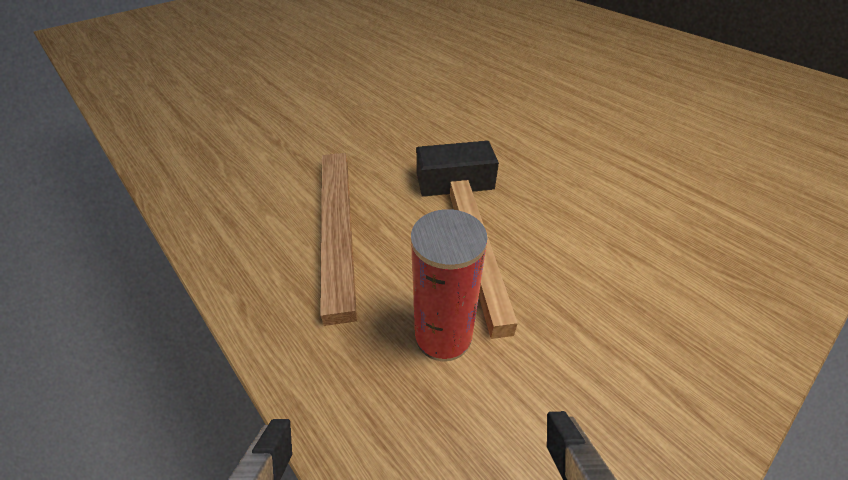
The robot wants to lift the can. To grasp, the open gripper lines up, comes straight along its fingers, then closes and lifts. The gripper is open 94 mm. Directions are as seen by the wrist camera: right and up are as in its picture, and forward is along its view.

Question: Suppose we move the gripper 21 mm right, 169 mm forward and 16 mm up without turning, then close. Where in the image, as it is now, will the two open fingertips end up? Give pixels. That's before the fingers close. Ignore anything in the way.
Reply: (388, 313) and (508, 310)

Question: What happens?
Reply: It slips out as the fingers close.
